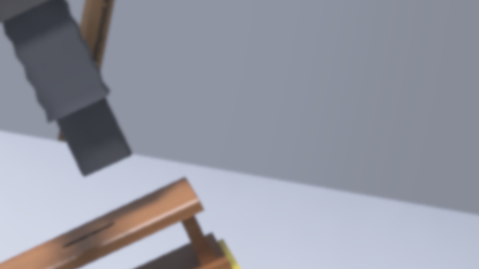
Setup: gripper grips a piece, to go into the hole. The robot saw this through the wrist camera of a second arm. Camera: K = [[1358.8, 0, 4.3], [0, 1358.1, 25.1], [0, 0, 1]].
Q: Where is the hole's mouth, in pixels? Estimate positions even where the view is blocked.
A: (88, 235)

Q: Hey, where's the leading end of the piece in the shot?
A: (107, 166)

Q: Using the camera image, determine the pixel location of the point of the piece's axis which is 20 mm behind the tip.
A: (64, 74)

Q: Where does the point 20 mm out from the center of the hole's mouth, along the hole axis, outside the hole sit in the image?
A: (45, 144)

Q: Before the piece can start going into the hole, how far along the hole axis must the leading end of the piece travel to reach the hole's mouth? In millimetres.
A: 11.0 mm

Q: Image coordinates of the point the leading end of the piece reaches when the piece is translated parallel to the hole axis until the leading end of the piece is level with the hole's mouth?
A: (132, 216)

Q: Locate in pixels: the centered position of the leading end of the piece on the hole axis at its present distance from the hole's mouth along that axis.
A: (64, 185)

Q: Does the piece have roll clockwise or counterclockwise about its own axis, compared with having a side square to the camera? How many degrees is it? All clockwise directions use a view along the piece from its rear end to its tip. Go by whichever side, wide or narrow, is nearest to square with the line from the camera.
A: 6 deg clockwise

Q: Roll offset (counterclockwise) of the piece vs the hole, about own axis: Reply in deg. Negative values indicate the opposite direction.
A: -4
